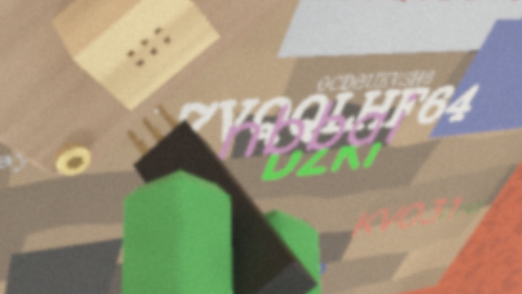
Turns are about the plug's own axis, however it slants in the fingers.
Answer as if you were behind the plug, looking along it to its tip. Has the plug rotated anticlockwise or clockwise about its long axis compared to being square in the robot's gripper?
clockwise
